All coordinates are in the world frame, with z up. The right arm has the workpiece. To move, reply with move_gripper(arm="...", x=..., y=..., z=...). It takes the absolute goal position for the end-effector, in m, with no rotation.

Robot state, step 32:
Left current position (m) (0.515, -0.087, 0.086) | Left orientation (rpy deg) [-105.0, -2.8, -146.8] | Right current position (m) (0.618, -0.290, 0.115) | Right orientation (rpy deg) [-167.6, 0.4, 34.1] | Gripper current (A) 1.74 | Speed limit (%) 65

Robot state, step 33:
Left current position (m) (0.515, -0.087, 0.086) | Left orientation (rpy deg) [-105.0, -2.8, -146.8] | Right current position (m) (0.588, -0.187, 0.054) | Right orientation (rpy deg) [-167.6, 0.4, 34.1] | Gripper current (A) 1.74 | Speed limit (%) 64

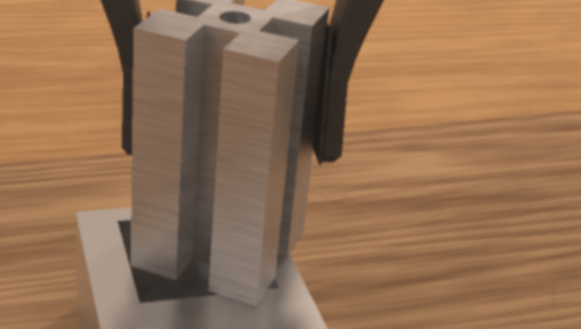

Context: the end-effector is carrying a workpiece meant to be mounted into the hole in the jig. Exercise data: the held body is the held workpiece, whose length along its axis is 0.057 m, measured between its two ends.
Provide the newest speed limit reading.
64%

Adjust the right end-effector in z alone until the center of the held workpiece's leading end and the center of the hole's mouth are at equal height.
move_gripper(arm="right", x=0.588, y=-0.187, z=0.054)
